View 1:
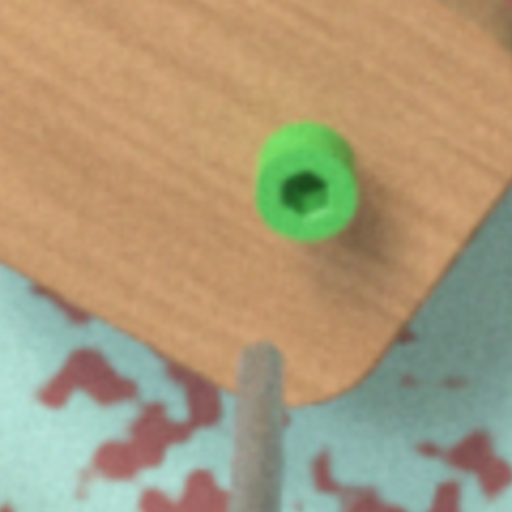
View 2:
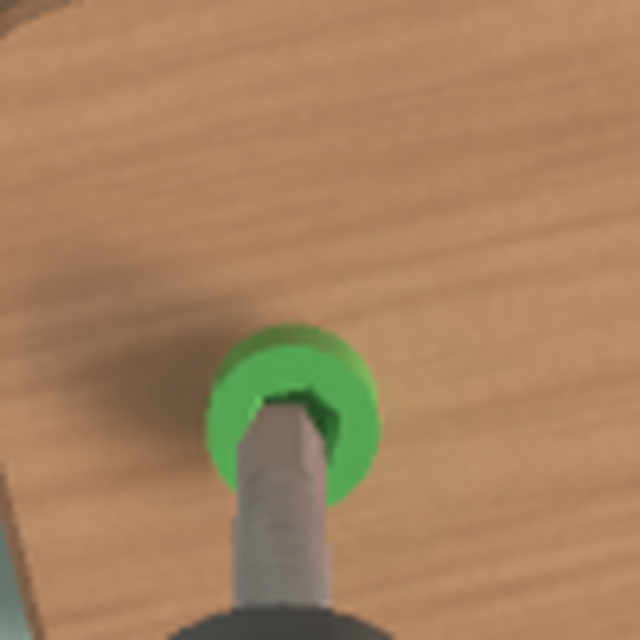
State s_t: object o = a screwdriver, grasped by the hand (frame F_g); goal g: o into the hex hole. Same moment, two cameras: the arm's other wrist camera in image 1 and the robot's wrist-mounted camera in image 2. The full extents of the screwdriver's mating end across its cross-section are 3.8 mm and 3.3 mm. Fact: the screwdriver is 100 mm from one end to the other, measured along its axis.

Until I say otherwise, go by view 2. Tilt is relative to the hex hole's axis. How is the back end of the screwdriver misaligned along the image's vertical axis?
Tilted down
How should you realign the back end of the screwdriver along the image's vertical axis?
Tilt it up
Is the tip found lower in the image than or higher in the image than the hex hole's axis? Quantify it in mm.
higher, 4.6 mm
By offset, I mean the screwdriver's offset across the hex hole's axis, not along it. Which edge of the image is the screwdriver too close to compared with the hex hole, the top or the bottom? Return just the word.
top
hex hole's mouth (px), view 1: x=305, y=195
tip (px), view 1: x=260, y=359
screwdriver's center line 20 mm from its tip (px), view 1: x=256, y=484
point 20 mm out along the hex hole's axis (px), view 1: x=299, y=305
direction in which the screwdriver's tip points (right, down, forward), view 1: [-0.01, -0.43, 0.90]
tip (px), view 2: x=281, y=442
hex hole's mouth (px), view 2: x=293, y=430
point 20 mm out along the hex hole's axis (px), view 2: x=291, y=530
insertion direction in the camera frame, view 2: [0.01, -0.30, 0.95]
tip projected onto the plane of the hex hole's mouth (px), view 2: x=284, y=339
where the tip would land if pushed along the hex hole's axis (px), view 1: x=271, y=233
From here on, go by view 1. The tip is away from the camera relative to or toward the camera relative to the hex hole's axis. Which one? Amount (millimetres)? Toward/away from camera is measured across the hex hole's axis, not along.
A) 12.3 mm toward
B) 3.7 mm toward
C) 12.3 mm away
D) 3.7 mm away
D
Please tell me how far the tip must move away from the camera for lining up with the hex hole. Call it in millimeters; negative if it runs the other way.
-3.7
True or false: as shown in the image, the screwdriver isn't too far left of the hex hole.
False
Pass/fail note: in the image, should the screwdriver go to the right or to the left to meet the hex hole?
To the right
